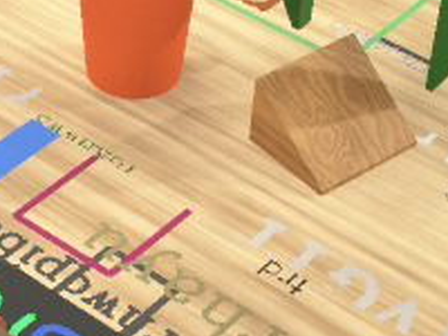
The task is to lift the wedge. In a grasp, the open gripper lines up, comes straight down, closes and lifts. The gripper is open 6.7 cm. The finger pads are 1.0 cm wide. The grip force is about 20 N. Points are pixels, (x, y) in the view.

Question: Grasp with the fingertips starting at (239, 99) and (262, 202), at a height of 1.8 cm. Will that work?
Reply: No.
